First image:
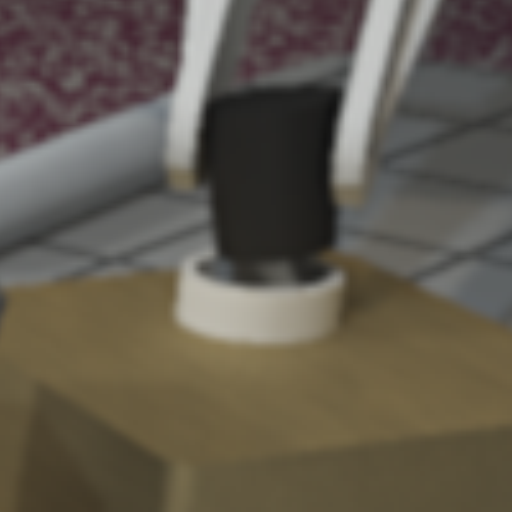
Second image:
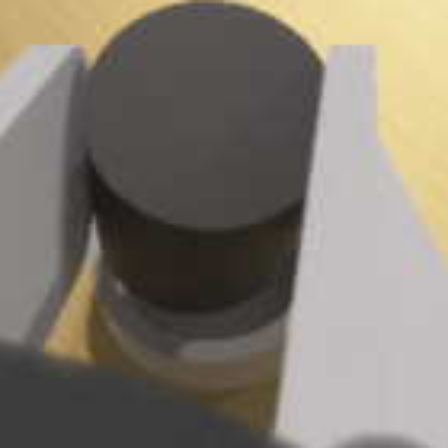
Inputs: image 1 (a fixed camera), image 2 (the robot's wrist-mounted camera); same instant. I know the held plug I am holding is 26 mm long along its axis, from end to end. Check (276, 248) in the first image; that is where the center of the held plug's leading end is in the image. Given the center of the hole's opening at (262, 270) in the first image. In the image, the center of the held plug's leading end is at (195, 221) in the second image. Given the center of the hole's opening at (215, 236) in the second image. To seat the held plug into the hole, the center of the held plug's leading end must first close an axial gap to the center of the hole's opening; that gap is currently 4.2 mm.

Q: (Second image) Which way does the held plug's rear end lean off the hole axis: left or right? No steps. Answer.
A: right
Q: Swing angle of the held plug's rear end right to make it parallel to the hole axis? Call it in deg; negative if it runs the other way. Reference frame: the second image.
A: -8
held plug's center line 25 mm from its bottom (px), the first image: (272, 102)
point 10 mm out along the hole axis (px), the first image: (269, 213)
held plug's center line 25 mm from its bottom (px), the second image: (210, 112)
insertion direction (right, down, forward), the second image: [0.00, 0.56, 0.83]
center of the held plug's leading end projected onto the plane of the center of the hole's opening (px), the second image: (199, 237)
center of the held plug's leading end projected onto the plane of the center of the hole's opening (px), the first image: (272, 271)
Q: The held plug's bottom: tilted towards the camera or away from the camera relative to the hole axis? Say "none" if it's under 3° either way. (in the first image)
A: none
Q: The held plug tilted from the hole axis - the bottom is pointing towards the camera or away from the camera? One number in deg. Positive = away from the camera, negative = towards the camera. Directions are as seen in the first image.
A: -1
